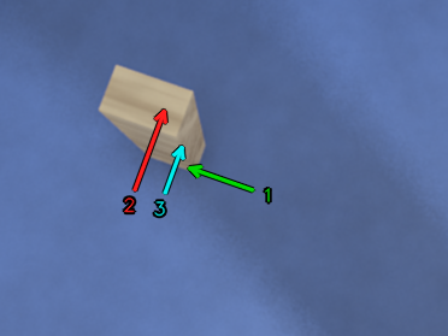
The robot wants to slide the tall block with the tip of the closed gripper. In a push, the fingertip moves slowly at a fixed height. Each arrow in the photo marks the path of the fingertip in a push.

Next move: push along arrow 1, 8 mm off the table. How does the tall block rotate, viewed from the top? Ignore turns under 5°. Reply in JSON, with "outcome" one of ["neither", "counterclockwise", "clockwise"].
{"outcome": "clockwise"}
